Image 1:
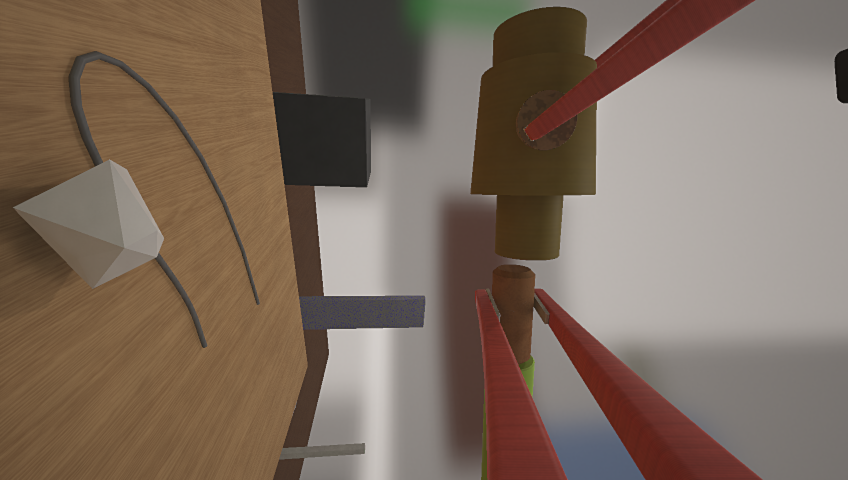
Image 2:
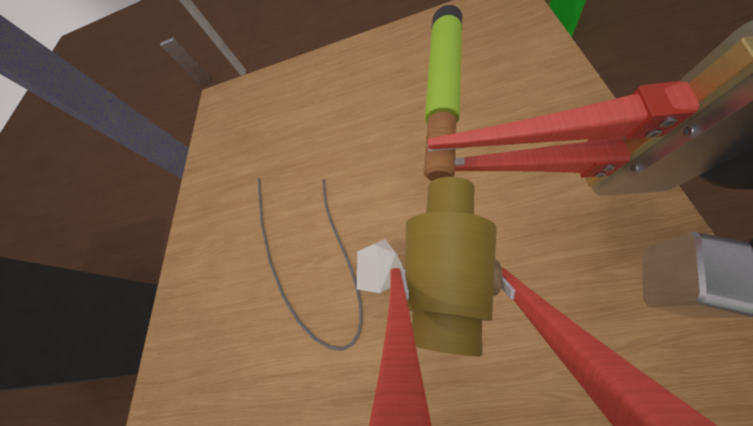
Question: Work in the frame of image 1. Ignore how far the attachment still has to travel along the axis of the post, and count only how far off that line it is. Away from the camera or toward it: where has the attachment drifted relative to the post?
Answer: Toward it

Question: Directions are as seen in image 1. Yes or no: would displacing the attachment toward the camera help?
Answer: No

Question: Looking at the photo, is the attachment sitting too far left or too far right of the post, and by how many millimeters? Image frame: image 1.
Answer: Too far right, 4 mm

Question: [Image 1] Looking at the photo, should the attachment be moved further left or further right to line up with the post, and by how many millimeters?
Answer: Further left, 4 mm
